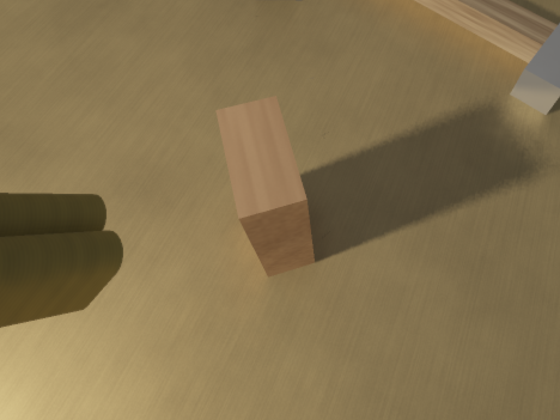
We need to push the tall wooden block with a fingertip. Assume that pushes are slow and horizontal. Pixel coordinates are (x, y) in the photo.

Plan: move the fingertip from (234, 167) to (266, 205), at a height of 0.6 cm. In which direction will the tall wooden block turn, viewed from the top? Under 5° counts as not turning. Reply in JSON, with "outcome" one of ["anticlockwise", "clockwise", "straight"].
{"outcome": "straight"}
